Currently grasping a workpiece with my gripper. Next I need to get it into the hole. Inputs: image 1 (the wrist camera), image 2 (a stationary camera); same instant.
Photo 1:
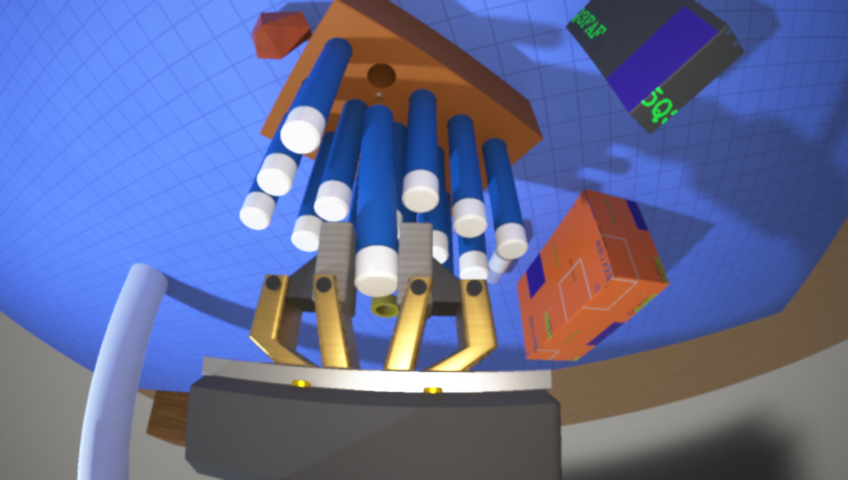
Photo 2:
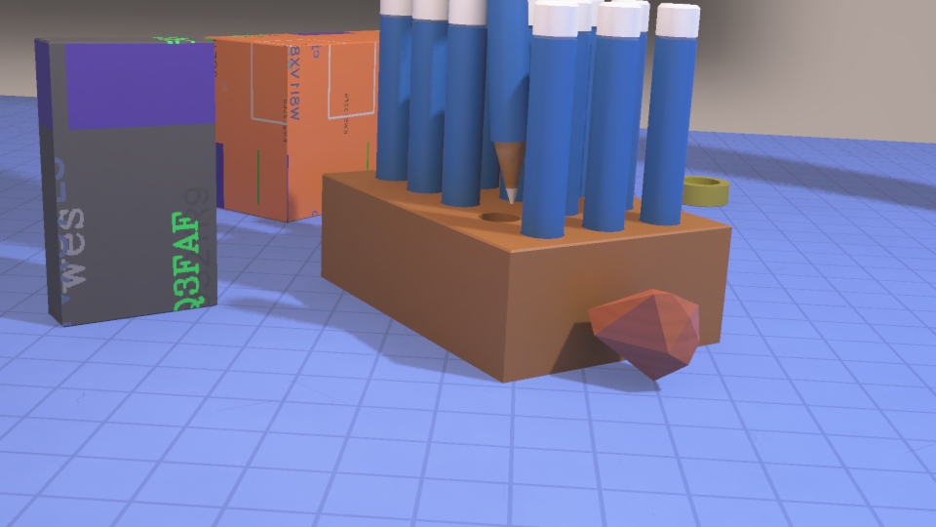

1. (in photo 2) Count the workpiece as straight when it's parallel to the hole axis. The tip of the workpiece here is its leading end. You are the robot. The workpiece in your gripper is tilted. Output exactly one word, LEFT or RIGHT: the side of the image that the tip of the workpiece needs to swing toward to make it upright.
LEFT

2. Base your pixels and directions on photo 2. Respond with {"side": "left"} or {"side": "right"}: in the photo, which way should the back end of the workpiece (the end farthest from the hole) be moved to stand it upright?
{"side": "right"}

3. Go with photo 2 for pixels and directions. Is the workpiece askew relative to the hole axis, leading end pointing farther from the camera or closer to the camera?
Closer

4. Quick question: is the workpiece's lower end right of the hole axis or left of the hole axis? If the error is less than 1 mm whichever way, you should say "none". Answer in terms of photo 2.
Right

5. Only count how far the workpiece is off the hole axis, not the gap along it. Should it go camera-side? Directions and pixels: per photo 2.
Yes.
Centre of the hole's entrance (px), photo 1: (381, 76)
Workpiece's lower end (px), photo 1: (378, 93)
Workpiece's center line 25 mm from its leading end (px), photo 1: (378, 121)
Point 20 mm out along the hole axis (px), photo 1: (377, 96)
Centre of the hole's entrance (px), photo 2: (499, 217)
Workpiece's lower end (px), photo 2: (512, 203)
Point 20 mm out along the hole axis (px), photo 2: (502, 157)
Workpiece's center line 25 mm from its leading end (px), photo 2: (510, 129)
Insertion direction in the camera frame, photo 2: [-0.04, 0.97, 0.26]
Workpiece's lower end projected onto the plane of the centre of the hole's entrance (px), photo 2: (511, 213)
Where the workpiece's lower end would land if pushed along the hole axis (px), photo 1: (379, 90)
